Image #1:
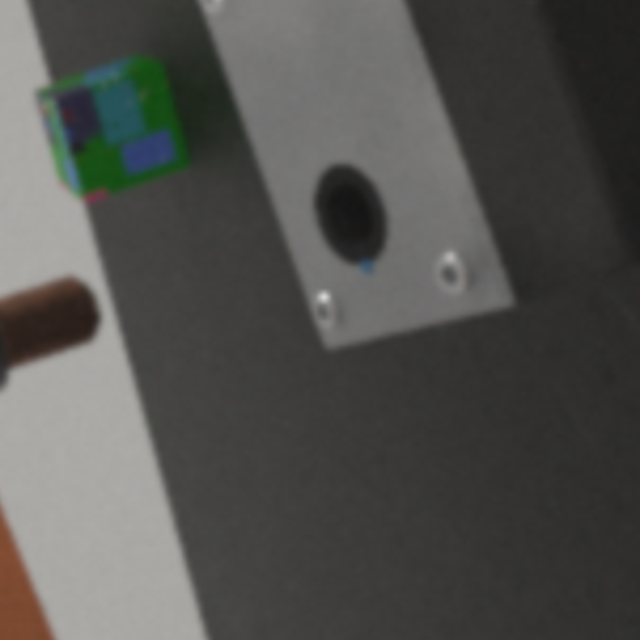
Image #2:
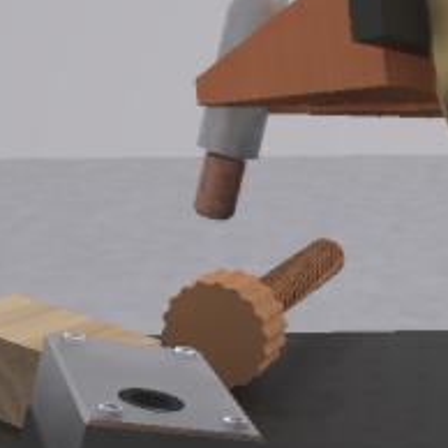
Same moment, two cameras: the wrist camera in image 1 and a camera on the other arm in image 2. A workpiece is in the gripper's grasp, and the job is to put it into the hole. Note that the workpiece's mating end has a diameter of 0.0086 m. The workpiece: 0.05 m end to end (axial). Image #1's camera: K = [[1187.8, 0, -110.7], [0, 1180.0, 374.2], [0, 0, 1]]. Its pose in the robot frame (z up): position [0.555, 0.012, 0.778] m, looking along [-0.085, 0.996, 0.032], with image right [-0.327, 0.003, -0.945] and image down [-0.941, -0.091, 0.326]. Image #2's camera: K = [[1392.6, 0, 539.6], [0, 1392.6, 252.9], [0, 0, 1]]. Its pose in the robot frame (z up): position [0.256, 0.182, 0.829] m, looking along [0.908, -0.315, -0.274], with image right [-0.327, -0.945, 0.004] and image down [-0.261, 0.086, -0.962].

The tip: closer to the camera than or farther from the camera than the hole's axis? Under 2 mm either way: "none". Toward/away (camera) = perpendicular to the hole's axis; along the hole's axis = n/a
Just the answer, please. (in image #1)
Closer
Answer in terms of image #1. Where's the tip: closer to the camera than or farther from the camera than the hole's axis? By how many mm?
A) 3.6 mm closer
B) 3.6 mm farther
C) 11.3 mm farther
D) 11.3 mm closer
A
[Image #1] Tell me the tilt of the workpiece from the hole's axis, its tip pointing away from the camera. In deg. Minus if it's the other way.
0
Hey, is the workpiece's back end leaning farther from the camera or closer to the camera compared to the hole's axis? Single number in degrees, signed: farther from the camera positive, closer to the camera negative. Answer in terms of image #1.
0
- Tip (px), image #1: (88, 306)
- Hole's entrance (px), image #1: (349, 215)
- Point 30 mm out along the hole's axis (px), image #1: (153, 279)
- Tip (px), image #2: (212, 216)
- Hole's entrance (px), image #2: (151, 399)
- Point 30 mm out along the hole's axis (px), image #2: (182, 264)
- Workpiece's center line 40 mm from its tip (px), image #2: (256, 28)
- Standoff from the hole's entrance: 41.2 mm
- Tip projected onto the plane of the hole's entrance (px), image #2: (168, 402)
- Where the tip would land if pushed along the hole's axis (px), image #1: (368, 214)
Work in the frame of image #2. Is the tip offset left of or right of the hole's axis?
Right
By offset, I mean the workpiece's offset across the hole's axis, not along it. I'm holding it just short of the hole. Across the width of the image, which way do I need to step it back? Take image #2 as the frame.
To the left.
